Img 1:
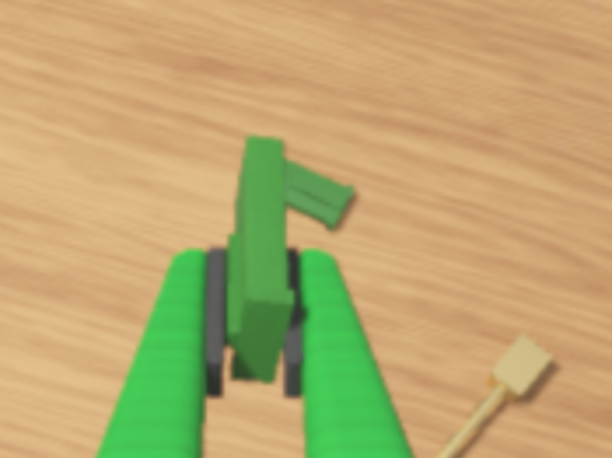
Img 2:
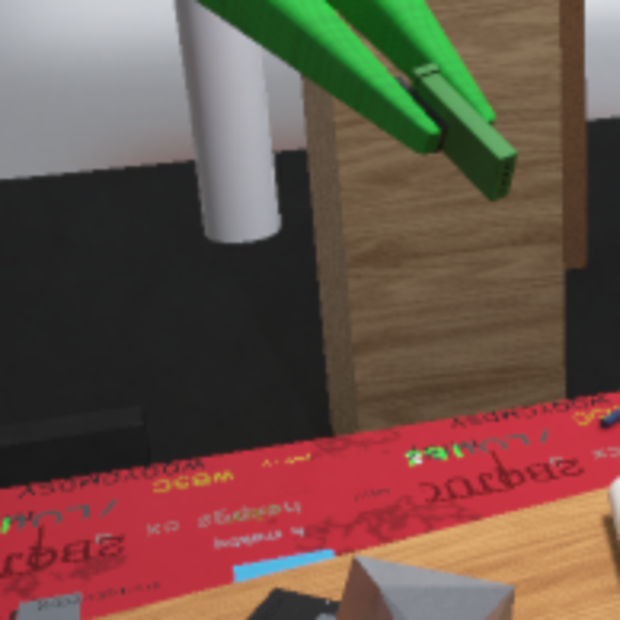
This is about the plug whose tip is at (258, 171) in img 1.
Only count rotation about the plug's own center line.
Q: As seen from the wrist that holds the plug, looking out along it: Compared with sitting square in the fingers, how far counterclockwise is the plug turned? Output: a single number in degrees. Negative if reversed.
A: -8
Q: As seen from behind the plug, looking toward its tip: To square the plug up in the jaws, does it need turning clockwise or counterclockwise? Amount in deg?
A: Counterclockwise, 8°
